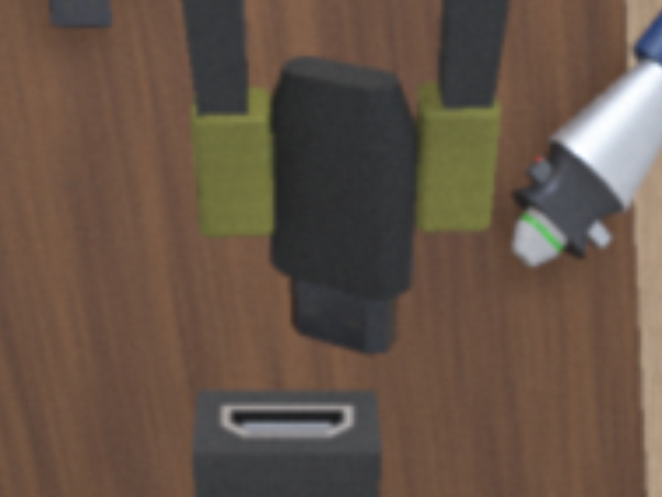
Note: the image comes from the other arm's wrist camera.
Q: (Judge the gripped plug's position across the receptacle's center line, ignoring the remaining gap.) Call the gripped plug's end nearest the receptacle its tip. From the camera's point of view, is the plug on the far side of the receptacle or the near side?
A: The far side
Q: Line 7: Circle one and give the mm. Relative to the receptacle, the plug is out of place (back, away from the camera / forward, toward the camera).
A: Back, away from the camera, 9.6 mm
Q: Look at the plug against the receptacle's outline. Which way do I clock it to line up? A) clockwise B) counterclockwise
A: B
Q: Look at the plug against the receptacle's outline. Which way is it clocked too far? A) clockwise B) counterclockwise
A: A
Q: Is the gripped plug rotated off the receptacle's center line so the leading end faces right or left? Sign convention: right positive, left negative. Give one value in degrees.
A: 1
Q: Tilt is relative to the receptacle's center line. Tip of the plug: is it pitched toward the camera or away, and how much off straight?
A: Away, 3°
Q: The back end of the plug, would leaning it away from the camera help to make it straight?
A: Yes
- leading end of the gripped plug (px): (339, 337)
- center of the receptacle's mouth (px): (287, 420)
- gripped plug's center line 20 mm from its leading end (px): (340, 191)
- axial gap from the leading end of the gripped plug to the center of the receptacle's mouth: 6.4 mm
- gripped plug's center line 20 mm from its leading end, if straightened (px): (344, 188)
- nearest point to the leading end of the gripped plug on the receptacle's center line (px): (287, 377)
